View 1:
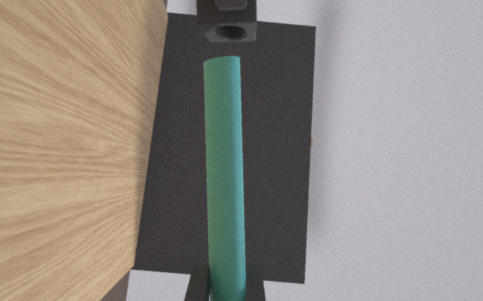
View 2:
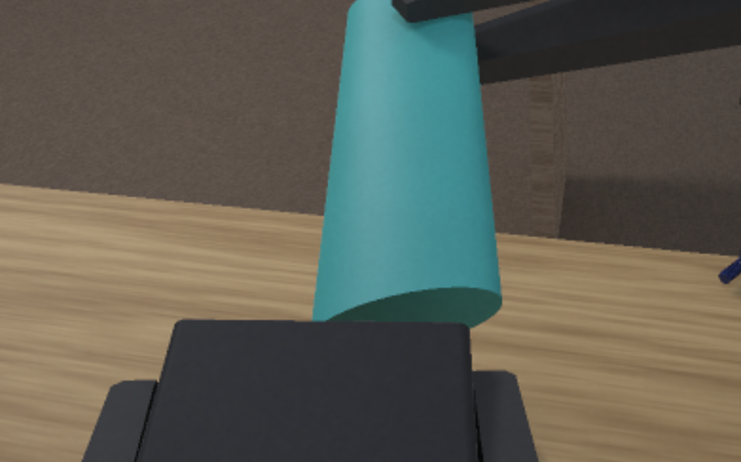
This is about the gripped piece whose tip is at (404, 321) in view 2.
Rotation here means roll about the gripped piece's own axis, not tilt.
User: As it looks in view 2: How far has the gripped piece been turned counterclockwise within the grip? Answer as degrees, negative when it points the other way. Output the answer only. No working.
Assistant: +19

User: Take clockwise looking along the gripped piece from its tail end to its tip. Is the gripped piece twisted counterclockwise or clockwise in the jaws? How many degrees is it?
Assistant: clockwise, 19 degrees

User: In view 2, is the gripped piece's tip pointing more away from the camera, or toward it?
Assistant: toward
